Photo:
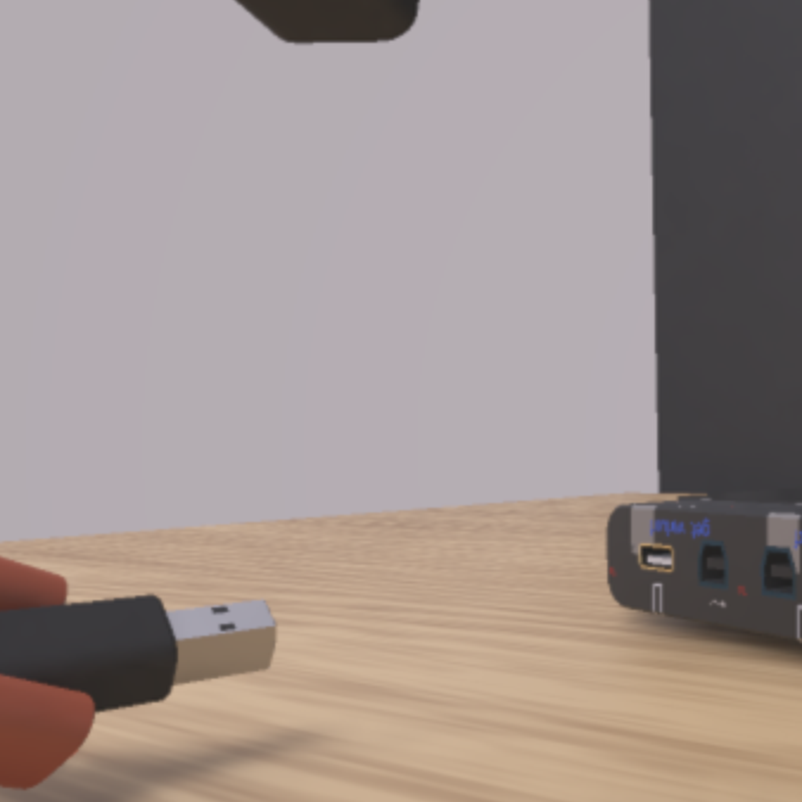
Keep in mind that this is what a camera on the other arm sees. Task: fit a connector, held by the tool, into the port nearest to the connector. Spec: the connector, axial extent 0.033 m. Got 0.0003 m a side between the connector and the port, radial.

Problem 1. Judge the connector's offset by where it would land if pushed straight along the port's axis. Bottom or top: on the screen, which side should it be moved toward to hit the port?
top
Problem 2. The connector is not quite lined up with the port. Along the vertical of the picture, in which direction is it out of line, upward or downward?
Downward
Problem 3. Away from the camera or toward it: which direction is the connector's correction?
Away from the camera.
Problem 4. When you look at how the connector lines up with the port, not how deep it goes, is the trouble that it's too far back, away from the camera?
No
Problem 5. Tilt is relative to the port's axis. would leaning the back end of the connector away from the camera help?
yes
